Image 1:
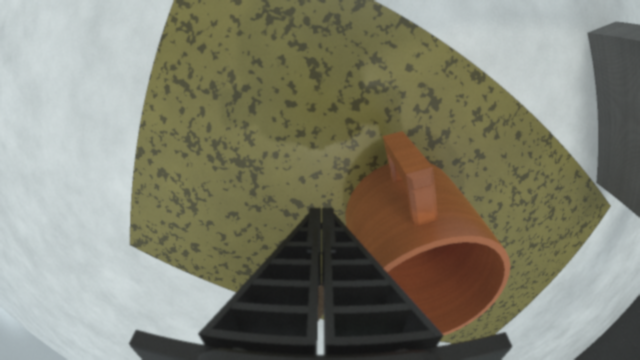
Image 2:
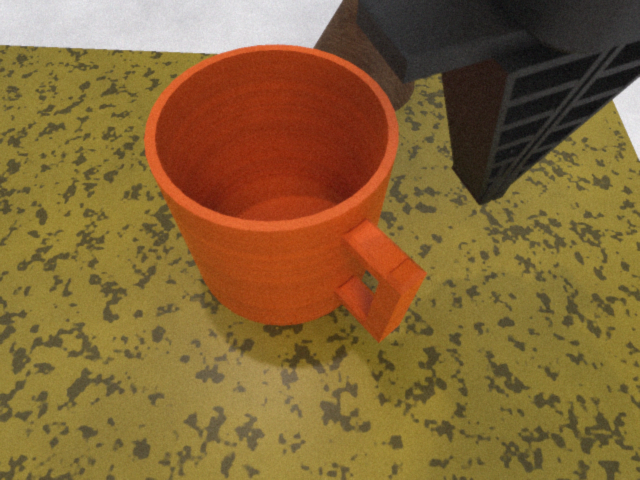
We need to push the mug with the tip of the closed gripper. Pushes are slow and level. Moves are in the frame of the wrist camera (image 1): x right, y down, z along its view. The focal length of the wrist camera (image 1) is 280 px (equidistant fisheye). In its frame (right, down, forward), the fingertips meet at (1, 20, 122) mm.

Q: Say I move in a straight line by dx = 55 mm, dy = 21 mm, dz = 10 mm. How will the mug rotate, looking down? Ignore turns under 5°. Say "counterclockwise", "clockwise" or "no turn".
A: clockwise
